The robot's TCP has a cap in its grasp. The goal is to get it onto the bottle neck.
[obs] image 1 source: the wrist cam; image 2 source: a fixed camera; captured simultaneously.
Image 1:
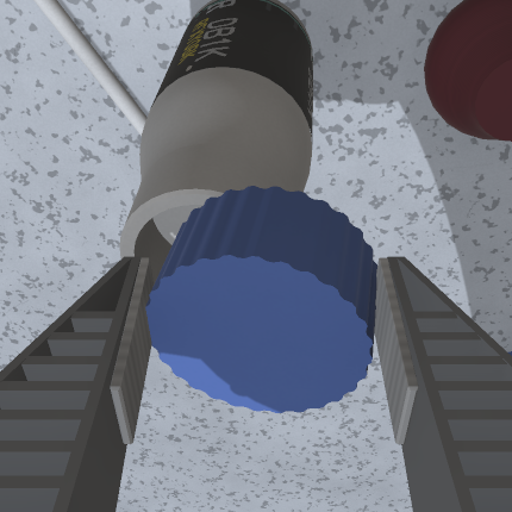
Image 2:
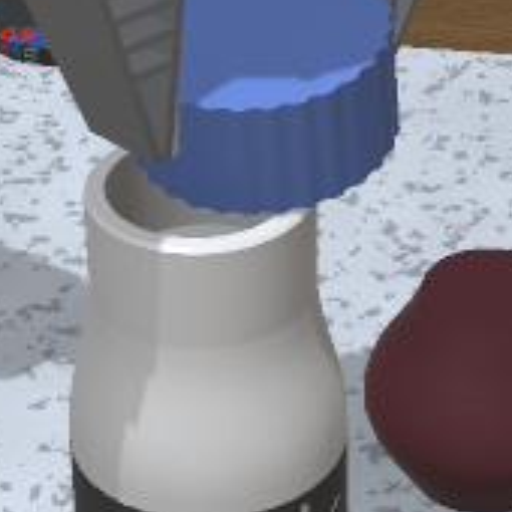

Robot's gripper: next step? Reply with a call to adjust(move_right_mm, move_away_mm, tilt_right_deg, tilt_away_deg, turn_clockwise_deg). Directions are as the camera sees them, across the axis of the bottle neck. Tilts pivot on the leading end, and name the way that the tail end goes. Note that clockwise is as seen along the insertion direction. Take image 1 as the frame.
adjust(-15.2, 2.8, 7, -2, 0)
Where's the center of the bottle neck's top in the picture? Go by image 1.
(203, 261)
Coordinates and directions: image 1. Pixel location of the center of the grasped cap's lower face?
(274, 270)
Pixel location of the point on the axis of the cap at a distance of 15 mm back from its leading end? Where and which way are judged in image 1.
(261, 322)
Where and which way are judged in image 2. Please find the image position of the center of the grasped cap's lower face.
(265, 130)
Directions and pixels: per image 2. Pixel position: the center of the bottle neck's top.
(200, 184)
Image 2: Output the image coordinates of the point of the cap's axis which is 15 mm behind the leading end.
(257, 54)
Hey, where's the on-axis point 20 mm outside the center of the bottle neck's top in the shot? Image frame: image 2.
(196, 74)
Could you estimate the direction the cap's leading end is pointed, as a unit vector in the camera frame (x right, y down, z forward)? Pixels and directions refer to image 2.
[0.07, 0.78, 0.62]
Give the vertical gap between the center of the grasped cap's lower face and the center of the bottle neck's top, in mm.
2.8
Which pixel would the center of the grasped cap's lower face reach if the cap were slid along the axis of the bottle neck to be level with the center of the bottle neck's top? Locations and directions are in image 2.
(265, 144)
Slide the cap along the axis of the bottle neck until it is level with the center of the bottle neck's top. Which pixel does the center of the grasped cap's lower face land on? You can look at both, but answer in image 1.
(274, 262)
